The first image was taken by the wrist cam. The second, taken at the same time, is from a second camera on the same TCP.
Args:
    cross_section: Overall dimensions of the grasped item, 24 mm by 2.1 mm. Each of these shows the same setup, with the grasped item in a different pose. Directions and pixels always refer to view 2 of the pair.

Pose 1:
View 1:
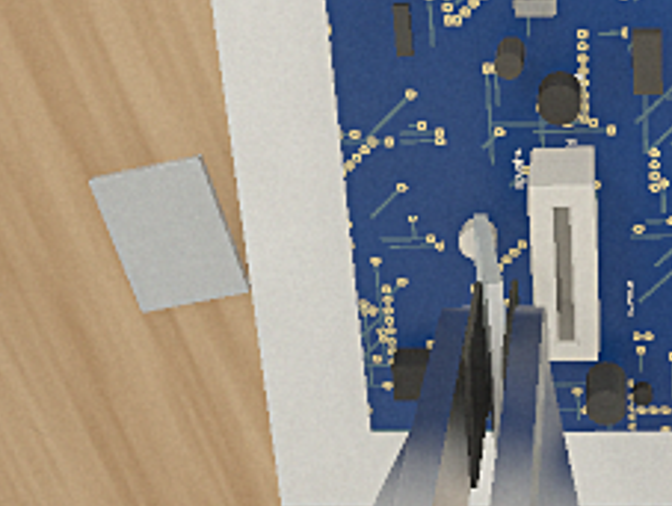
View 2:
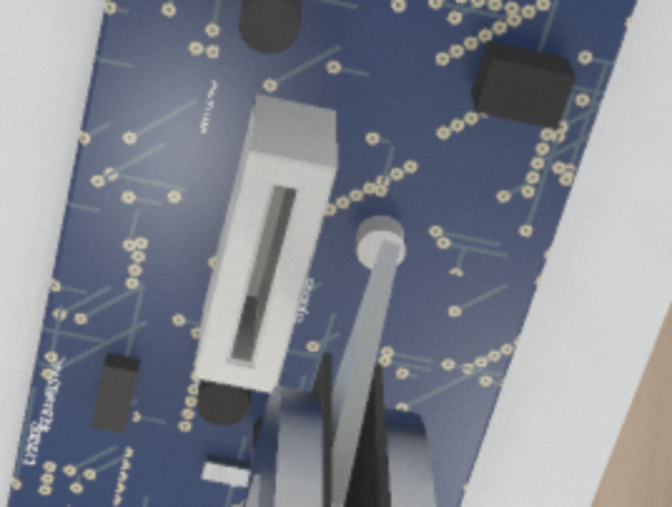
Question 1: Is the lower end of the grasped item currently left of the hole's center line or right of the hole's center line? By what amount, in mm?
Right, 12.2 mm
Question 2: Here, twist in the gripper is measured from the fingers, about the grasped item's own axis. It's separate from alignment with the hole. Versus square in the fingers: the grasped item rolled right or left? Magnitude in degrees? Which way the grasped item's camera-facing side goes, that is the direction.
Left, 1°

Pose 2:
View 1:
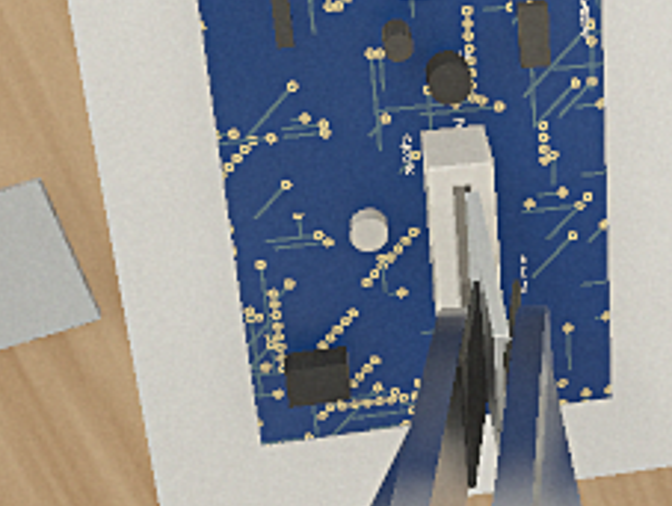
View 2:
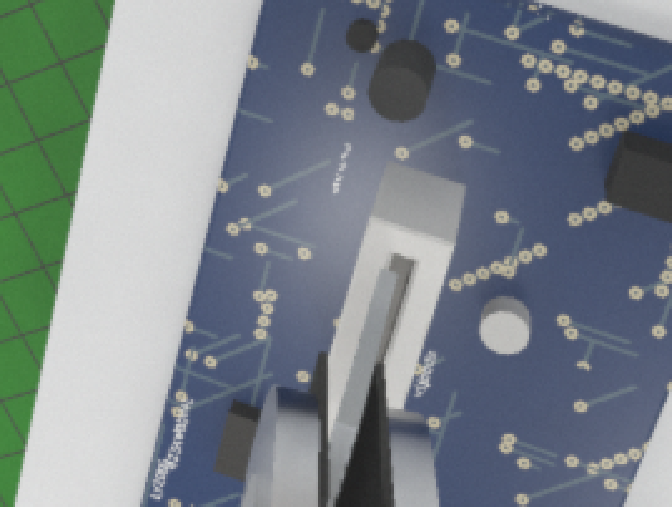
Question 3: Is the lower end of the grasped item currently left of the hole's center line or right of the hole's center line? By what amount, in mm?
Left, 1.2 mm
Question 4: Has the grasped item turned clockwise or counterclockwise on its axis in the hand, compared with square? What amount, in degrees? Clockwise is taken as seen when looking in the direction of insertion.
Clockwise, 2°
